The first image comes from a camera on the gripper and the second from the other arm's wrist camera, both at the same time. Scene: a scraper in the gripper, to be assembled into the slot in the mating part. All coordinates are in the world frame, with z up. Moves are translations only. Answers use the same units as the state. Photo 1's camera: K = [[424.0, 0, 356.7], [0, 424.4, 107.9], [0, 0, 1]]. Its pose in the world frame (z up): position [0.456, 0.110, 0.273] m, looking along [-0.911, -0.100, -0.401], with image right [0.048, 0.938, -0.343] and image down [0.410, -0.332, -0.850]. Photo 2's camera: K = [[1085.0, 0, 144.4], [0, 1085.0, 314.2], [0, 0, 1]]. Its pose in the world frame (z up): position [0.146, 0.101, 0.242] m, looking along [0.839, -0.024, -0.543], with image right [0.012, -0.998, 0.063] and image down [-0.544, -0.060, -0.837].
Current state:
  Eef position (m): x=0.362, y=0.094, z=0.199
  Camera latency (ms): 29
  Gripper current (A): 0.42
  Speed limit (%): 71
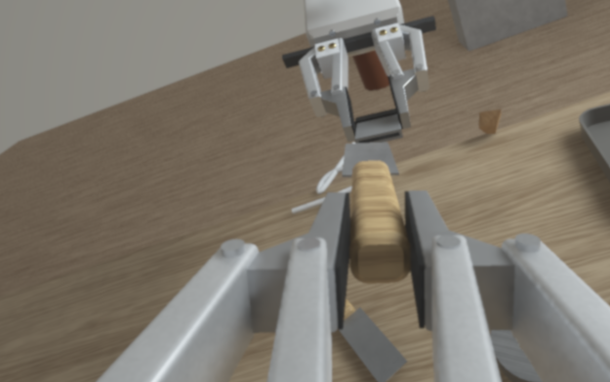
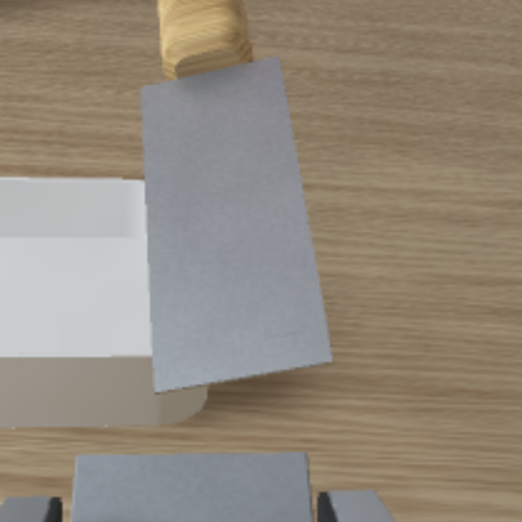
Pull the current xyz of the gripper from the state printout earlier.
x=0.362, y=0.094, z=0.199
